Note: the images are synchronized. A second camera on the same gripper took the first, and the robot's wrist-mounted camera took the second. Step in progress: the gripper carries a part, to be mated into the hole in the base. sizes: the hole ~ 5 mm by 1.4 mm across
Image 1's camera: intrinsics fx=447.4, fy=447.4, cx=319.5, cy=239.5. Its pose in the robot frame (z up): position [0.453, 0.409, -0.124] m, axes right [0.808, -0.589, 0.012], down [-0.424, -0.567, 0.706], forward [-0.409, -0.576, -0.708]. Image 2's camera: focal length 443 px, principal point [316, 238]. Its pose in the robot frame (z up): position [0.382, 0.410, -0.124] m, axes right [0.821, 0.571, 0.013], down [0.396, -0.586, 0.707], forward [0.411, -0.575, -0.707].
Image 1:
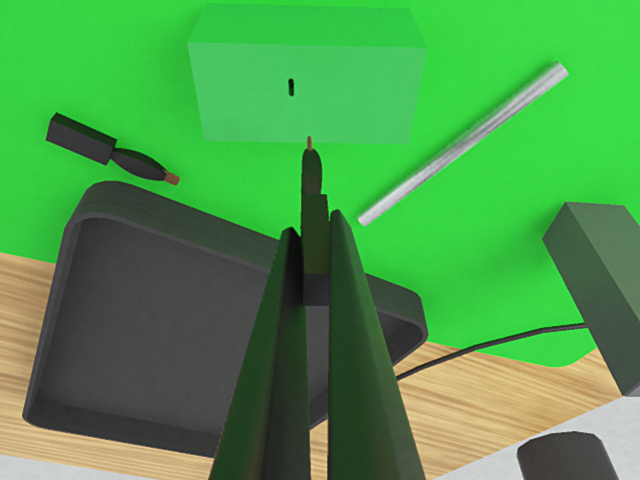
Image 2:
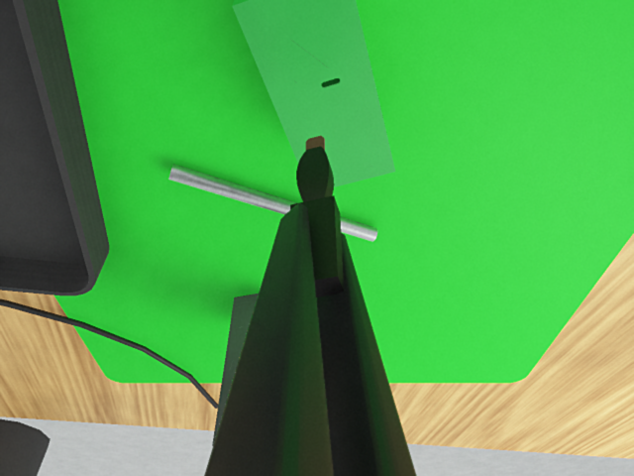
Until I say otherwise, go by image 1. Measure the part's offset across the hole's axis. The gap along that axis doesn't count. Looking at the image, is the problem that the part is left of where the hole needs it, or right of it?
It's right of it.
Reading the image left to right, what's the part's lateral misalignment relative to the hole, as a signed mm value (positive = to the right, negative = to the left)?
+5 mm
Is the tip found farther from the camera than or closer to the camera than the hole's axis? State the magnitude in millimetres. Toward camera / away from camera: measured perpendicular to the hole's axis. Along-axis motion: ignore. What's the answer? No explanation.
Farther, 6 mm
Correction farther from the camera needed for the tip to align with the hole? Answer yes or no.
No
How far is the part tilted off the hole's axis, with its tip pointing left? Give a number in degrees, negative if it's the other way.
2
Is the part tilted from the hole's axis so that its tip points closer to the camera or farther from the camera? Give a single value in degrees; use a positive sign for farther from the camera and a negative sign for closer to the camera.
-1
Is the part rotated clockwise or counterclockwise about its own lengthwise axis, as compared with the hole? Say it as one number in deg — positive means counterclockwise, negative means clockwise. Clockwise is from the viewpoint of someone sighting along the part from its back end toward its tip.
-2
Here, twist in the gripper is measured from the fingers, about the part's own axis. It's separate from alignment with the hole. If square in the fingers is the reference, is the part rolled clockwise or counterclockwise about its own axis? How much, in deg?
Clockwise, 30°
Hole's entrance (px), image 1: [291, 87]
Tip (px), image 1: [308, 142]
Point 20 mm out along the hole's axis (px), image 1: [288, 128]
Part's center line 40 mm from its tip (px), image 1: [316, 268]
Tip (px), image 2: [315, 138]
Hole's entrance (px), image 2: [330, 83]
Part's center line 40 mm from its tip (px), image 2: [315, 267]
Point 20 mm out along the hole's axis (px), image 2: [333, 123]
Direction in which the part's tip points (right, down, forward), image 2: [-0.01, -0.74, 0.67]
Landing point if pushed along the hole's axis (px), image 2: [314, 105]
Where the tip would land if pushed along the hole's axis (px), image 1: [309, 109]
